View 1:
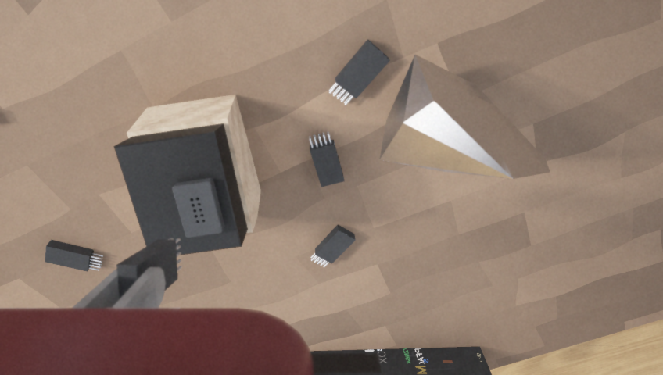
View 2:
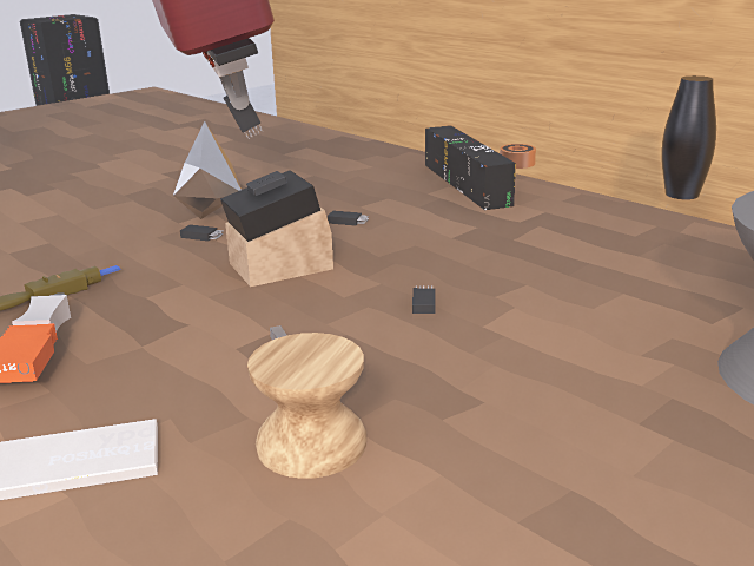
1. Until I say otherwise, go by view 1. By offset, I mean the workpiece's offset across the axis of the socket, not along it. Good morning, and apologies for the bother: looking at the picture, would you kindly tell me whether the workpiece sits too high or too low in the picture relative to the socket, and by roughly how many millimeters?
Too low, by 3 mm

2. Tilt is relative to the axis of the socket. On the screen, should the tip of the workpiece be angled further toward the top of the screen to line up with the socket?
Yes

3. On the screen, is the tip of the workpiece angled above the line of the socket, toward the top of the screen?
No

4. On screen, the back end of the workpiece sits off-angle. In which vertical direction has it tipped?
Up

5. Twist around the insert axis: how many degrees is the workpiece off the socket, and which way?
8°, clockwise

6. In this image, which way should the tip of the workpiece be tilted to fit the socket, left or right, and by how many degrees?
Left, 6 degrees
